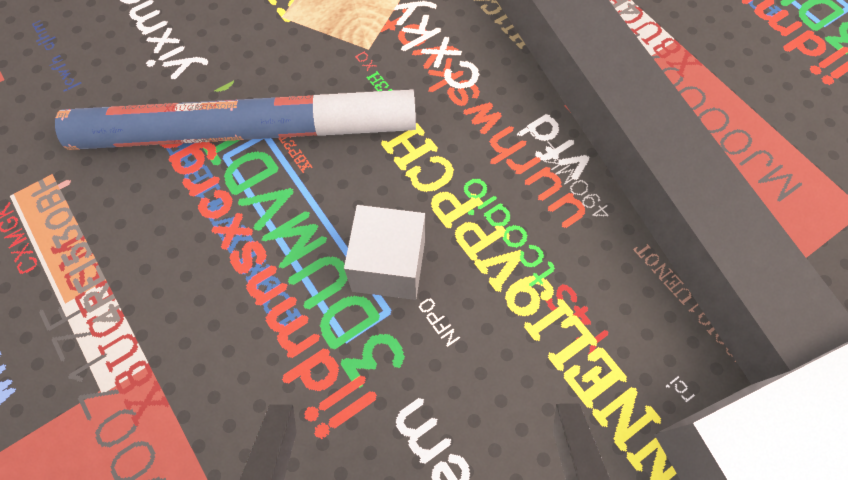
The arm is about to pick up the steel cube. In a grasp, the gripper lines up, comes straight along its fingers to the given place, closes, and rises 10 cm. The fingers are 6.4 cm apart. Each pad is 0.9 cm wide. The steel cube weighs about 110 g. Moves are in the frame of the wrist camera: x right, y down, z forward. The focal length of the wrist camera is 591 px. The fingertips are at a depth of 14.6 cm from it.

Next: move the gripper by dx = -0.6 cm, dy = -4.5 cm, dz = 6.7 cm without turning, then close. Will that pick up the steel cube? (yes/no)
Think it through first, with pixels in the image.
Open fingertips: (318, 236) and (496, 236)
Their height above the table: 1.3 cm
Way in: clear.
The fingers overlap it by 2.2 cm from their tips.
Width at the pads: 2.4 cm
Once gripped, the pads press on it head-on.
Weight: about 110 g
Center of mass: (387, 253)
The pads can hold that.
Answer: yes
